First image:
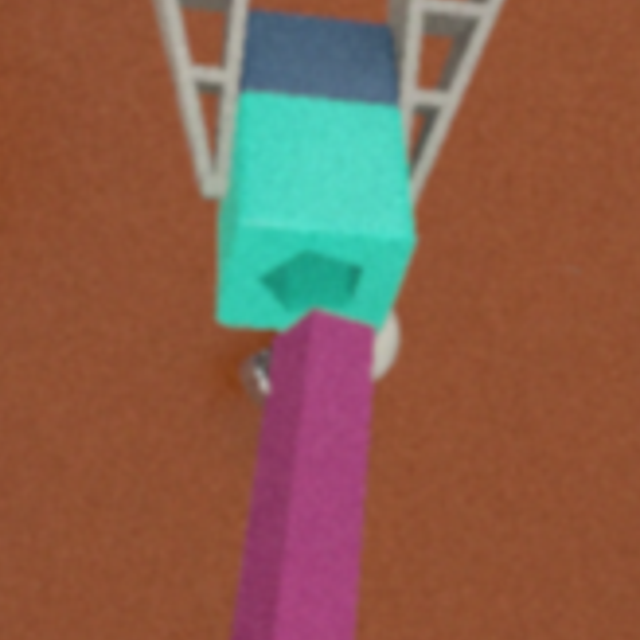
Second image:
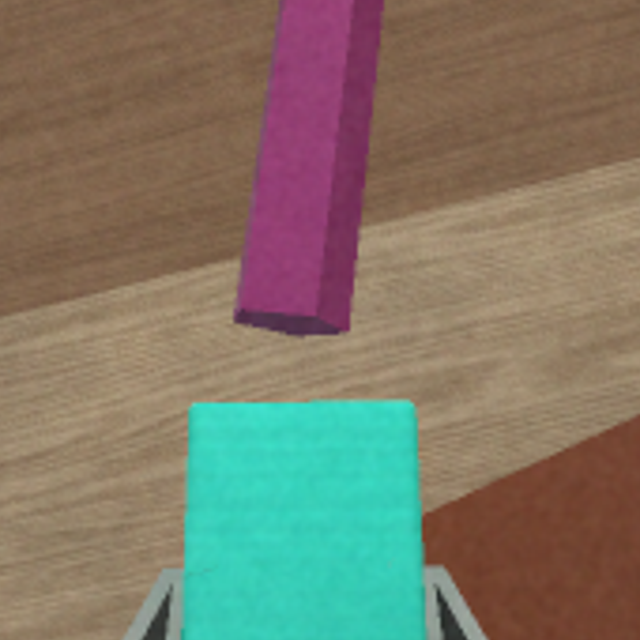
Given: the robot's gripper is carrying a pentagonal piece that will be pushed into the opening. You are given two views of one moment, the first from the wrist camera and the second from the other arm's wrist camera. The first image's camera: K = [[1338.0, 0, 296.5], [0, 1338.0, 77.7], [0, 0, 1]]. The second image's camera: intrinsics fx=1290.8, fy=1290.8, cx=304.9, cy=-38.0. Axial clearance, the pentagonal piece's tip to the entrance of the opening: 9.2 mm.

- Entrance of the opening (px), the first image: (313, 283)
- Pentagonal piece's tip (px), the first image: (329, 342)
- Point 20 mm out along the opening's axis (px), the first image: (318, 427)
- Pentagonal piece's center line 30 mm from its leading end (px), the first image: (304, 583)
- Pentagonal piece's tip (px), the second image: (286, 323)
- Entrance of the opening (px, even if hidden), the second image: (302, 417)
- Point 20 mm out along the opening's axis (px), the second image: (301, 224)
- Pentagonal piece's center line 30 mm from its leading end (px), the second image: (320, 57)
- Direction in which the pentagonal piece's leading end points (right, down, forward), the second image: [-0.12, 0.89, -0.44]
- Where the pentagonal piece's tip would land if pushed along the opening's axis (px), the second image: (286, 416)
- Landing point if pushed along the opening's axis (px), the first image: (327, 279)
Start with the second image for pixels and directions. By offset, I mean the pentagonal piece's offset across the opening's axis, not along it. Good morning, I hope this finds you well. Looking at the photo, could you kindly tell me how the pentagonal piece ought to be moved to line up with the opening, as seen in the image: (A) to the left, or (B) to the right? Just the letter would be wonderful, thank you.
B
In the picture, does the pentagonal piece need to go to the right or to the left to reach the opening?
It needs to go to the right.
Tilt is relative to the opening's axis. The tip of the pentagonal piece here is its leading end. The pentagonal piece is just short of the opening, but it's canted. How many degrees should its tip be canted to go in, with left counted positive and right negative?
-7°
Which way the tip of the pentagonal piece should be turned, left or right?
It should be turned to the right.
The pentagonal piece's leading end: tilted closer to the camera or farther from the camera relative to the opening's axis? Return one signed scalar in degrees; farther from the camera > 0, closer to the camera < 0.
1
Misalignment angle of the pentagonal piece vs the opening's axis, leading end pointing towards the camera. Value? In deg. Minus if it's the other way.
-1
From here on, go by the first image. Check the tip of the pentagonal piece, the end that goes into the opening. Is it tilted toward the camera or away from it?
Away from it
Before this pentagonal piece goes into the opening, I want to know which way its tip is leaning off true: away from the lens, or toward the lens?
Away from the lens
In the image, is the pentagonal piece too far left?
No
